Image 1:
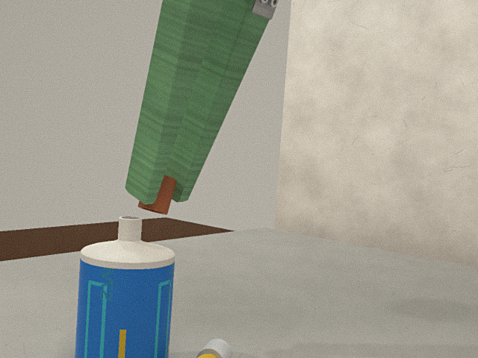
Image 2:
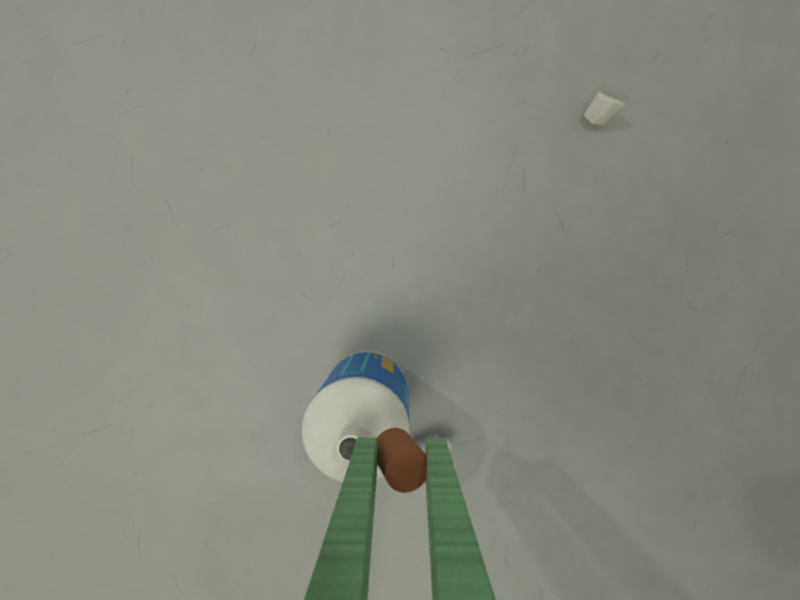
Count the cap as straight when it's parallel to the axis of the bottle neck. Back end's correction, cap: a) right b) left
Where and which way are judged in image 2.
b
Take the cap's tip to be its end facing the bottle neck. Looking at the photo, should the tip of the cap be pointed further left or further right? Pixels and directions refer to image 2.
It should be pointed further right.
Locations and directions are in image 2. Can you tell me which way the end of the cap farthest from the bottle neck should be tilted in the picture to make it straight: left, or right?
Left
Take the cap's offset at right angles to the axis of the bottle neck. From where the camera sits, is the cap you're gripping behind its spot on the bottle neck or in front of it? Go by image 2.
In front
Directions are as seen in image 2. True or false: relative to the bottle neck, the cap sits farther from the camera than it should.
False
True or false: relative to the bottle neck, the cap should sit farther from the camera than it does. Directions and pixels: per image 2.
True
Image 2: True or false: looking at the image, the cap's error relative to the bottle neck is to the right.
True
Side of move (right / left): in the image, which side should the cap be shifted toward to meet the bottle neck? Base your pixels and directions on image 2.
Left
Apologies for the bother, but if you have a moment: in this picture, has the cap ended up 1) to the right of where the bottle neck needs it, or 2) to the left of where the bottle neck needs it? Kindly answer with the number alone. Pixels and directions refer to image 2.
1
